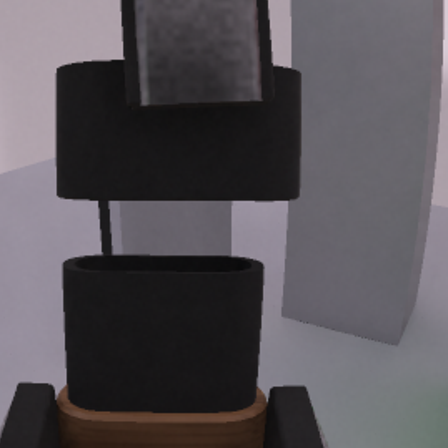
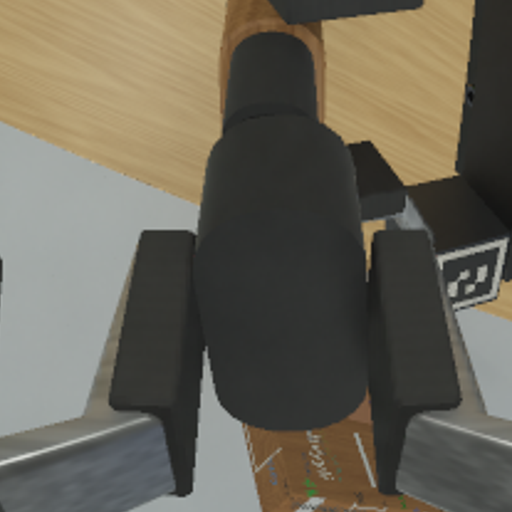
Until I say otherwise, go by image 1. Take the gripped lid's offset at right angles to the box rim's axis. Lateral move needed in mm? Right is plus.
-2.1 mm
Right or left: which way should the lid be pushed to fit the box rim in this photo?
It should be pushed to the left.
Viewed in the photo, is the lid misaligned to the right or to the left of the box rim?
Right
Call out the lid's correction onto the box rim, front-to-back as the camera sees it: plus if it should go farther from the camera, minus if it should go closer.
+1.8 mm
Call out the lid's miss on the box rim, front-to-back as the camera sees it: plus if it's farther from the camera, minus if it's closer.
-1.8 mm
